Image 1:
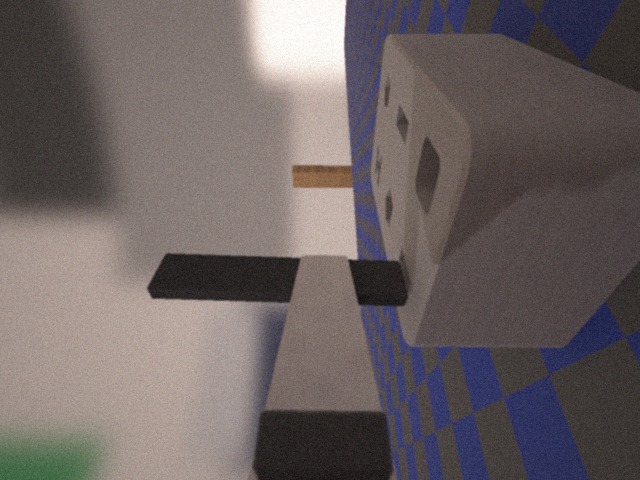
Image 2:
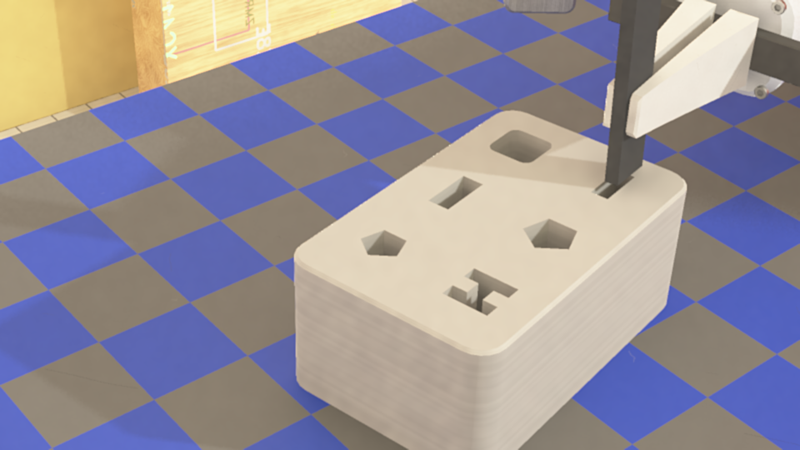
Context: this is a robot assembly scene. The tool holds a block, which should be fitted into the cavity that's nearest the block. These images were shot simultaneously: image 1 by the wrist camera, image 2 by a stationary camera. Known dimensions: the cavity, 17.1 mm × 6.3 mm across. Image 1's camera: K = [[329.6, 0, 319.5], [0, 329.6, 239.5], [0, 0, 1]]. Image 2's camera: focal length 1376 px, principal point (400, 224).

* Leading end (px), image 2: (623, 175)
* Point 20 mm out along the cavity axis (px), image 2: (620, 131)
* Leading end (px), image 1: (402, 282)
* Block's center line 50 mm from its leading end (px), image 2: (638, 34)
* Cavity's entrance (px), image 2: (613, 184)
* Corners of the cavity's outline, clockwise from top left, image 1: (401, 246), (411, 282), (407, 295), (398, 259)
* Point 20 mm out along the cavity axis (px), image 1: (345, 269)
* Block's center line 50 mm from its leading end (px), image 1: (249, 277)
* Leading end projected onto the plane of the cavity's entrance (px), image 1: (407, 282)

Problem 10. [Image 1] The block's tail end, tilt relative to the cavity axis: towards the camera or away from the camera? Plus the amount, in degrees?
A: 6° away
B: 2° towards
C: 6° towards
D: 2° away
B

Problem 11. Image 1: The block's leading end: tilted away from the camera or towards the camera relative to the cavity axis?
Away

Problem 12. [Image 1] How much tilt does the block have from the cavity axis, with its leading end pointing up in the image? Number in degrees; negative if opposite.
-1

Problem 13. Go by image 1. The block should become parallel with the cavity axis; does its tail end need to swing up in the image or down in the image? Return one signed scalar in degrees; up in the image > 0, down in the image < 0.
-1
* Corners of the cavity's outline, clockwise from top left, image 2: (590, 192), (618, 170), (634, 177), (607, 199)
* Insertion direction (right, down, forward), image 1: [1.00, 0.01, -0.01]
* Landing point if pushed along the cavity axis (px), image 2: (622, 178)
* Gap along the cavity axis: 1 mm

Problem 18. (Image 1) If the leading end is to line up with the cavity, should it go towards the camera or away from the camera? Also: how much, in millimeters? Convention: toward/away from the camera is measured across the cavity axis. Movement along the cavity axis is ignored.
Away, 3 mm

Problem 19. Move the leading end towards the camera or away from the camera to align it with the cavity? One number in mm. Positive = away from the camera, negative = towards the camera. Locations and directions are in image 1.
3
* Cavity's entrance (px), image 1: (404, 270)

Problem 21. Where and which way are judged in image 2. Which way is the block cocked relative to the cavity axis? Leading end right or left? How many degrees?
Right, 2°
